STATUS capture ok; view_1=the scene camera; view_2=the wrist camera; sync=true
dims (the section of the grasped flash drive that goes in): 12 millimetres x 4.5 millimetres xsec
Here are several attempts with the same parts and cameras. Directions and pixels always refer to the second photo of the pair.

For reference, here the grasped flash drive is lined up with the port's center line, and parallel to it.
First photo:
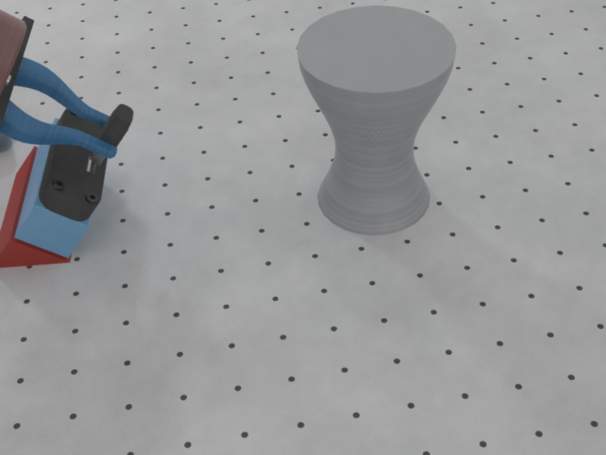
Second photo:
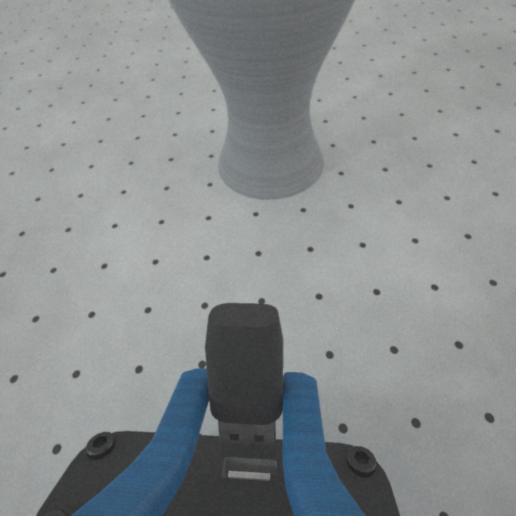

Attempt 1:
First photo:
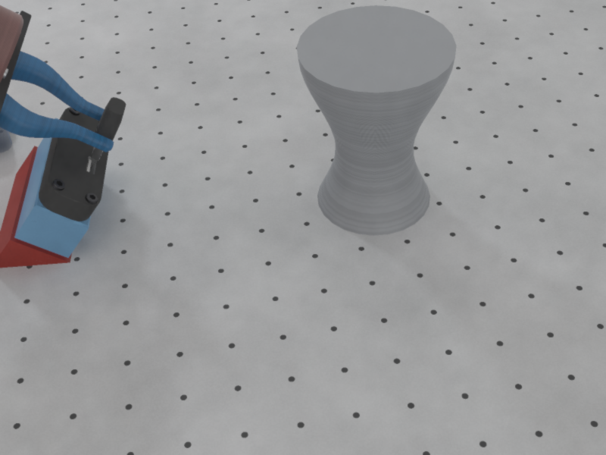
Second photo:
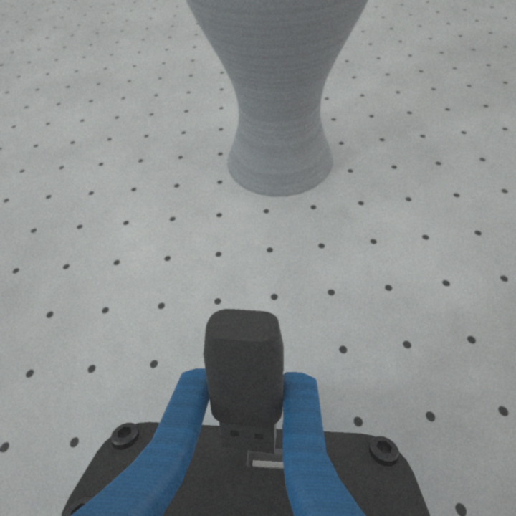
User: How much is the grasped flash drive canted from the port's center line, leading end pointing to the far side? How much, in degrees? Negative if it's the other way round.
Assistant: 7
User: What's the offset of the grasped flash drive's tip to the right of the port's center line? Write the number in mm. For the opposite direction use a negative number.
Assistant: -5
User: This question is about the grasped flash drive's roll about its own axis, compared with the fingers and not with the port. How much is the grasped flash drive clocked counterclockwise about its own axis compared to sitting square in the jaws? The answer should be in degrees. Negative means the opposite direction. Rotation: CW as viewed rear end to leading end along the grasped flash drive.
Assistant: -4
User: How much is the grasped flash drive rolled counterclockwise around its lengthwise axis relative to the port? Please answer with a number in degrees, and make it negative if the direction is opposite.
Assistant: -4
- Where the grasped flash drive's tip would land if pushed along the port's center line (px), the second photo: [250, 456]
